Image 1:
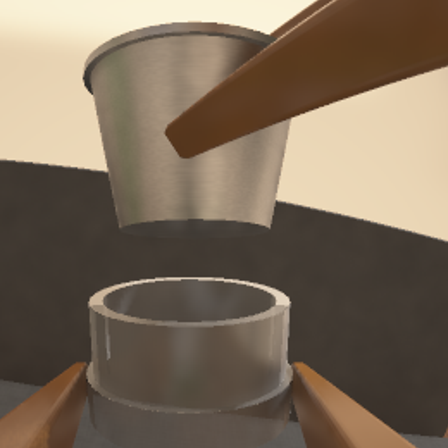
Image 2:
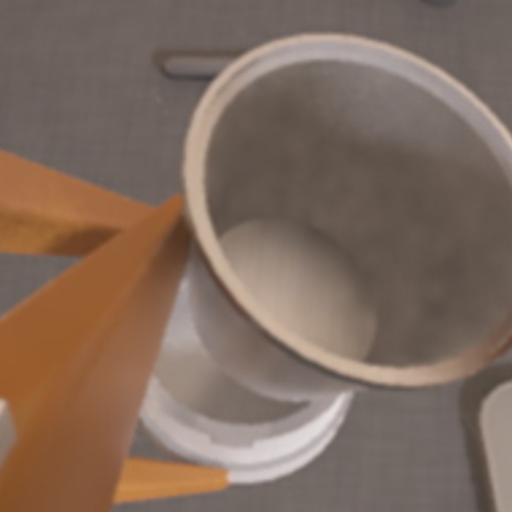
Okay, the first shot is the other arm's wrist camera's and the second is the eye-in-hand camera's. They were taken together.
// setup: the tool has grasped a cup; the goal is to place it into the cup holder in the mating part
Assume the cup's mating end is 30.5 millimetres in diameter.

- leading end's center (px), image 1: (194, 230)
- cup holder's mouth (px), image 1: (189, 297)
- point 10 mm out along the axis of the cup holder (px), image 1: (189, 247)
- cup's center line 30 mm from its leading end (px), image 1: (194, 93)
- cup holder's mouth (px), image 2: (243, 325)
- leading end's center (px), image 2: (287, 304)
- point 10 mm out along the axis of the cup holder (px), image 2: (246, 300)
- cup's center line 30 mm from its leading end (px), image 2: (367, 209)
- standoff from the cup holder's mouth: 12.6 mm
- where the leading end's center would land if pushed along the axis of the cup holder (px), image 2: (280, 335)
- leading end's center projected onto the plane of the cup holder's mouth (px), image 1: (194, 290)
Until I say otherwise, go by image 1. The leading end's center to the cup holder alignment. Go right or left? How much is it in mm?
left, 1.0 mm
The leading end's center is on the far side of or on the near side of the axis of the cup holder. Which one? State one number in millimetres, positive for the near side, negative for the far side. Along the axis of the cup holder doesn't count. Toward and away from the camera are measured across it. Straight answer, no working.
-6.2
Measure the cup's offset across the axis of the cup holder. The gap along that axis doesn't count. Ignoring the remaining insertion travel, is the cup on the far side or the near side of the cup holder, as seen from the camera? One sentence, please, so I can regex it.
It is on the far side.
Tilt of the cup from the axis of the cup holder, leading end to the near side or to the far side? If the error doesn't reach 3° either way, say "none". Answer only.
near side
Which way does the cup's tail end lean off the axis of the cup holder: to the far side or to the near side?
far side
